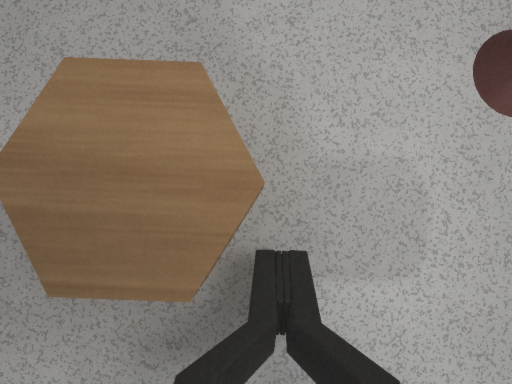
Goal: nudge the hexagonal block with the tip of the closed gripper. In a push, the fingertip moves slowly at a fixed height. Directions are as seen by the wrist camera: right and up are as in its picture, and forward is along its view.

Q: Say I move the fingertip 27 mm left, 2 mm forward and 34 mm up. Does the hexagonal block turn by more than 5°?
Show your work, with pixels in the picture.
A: The push goes from (279, 269) to (210, 181).
In the picture, it goes mostly up.
The center of mass is at (145, 182). Projected to the push's height, it's at (149, 183).
The push's line passes right of the center of mass.
Pushing up, right of the center of mass, turns it counterclockwise.
Answer: Yes

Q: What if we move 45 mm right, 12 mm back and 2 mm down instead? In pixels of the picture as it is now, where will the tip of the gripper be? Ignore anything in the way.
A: (408, 283)

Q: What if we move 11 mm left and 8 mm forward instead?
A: (252, 265)

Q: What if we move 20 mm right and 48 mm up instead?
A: (332, 144)
